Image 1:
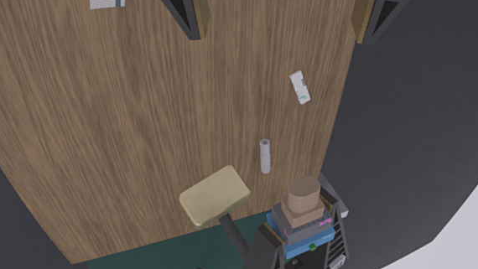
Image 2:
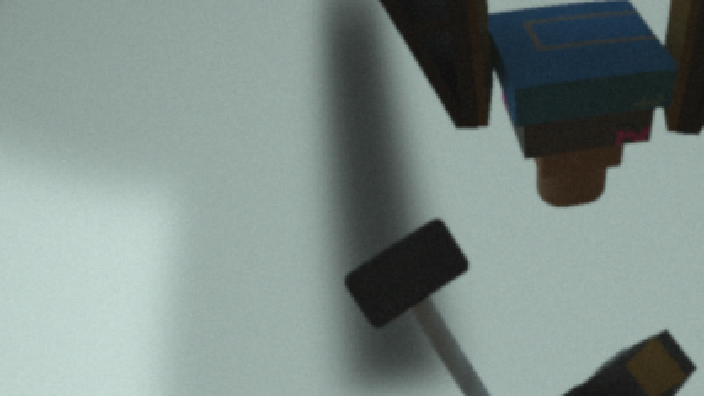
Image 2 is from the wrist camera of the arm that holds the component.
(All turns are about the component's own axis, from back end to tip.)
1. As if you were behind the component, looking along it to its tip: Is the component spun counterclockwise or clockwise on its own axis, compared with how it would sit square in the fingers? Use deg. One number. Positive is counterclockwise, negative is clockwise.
15.5

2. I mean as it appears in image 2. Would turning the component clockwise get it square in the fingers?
Yes

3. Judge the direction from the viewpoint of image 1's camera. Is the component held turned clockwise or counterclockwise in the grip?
Clockwise

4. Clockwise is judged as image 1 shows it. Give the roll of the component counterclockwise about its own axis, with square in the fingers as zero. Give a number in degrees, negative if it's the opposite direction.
-15.5
